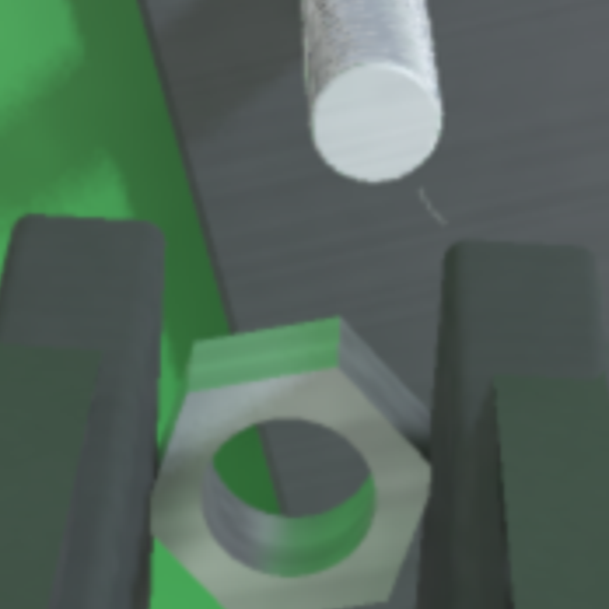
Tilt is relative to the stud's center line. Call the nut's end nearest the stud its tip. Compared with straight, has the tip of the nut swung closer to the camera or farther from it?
farther

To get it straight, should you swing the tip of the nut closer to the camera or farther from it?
closer

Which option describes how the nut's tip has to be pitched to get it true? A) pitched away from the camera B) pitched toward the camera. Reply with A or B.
B

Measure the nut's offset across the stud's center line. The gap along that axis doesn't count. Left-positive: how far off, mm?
4 mm

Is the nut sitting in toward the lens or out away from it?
out

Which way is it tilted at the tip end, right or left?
right

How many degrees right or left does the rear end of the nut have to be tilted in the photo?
3° right.

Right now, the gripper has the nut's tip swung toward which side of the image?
Right
